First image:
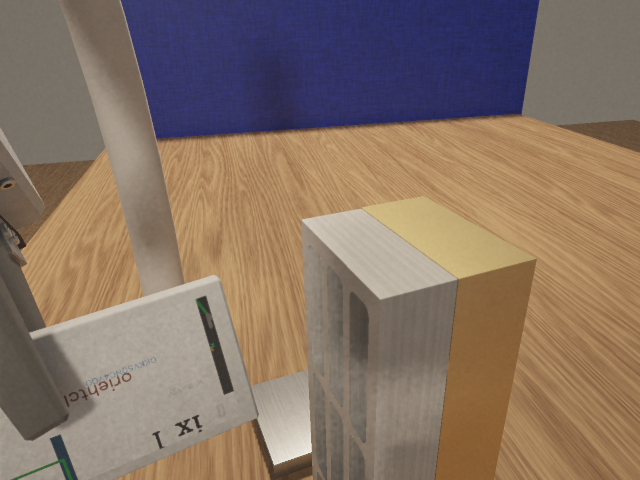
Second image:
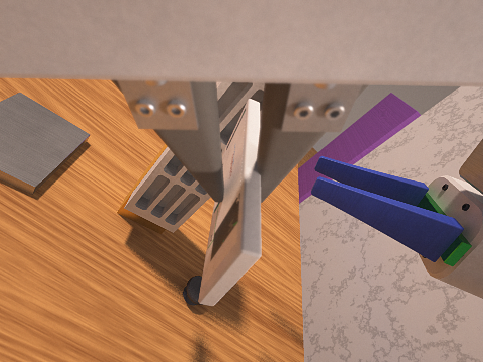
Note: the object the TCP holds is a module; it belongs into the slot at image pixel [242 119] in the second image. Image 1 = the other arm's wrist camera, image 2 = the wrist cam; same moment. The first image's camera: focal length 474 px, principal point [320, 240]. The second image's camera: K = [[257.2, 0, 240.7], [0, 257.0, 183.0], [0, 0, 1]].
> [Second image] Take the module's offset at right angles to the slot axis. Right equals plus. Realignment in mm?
1 mm
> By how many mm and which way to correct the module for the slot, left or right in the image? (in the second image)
1 mm right
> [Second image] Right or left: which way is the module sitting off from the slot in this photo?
left
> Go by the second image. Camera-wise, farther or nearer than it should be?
Nearer
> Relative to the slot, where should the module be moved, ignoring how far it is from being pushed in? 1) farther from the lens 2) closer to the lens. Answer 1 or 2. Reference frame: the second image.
1
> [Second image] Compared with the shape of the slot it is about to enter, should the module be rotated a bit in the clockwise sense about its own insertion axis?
Yes
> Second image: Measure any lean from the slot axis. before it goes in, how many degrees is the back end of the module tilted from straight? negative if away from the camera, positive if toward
-5.6°
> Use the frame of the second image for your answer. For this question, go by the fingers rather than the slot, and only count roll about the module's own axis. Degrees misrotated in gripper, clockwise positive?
+21.8°
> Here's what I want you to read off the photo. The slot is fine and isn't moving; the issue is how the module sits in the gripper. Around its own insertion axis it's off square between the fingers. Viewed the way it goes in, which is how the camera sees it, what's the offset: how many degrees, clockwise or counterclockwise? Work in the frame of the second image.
21.8 degrees clockwise
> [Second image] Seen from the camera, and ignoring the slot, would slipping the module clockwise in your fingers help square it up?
No
